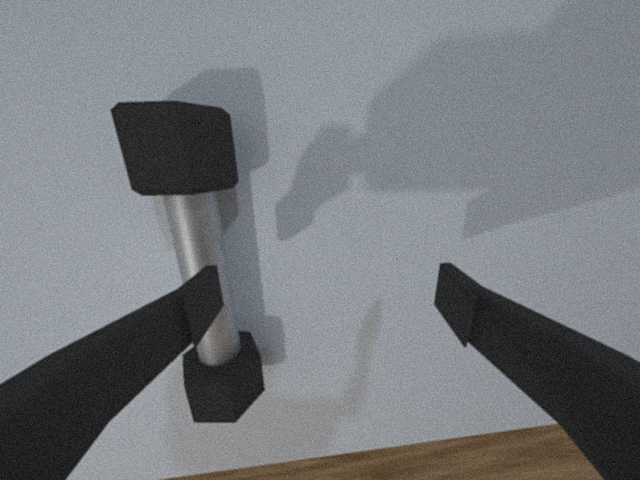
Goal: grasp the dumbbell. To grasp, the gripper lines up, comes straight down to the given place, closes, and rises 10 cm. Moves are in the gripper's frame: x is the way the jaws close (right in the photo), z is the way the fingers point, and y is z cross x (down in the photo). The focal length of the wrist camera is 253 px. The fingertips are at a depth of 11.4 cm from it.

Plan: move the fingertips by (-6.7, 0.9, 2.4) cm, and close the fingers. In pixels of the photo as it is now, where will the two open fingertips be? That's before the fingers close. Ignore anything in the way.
(121, 279) and (293, 277)

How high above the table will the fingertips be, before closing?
2.1 cm

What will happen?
It's held firmly, and lifts cleanly.

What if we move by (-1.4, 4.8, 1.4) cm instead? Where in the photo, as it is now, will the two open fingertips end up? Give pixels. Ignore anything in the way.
(219, 347) and (390, 347)

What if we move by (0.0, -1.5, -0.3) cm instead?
(212, 259) and (444, 256)

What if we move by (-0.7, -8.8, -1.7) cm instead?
(122, 35) and (479, 22)
